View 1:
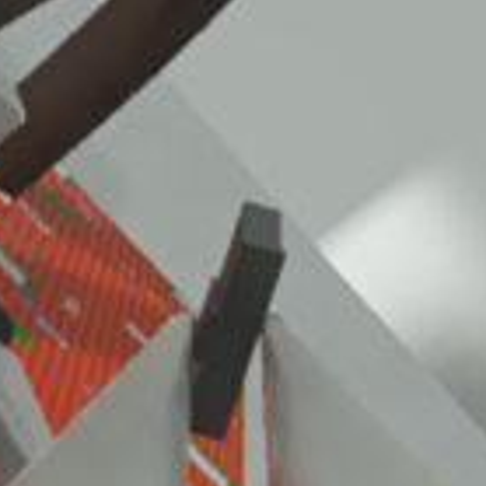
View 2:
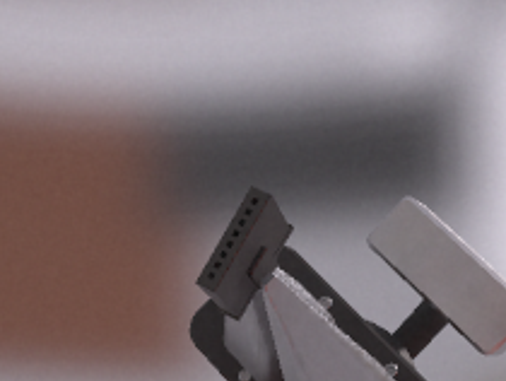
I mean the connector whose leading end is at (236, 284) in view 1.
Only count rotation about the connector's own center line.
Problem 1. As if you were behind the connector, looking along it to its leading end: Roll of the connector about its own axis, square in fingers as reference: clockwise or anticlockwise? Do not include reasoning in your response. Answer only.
Clockwise
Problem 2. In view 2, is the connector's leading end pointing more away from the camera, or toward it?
Toward
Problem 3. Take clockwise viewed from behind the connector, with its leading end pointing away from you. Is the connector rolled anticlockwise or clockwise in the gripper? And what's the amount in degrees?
17 deg clockwise
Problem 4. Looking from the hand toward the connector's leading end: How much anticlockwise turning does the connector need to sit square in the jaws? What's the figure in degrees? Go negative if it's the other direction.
17
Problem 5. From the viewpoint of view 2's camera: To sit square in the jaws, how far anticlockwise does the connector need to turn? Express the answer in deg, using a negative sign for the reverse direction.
-17
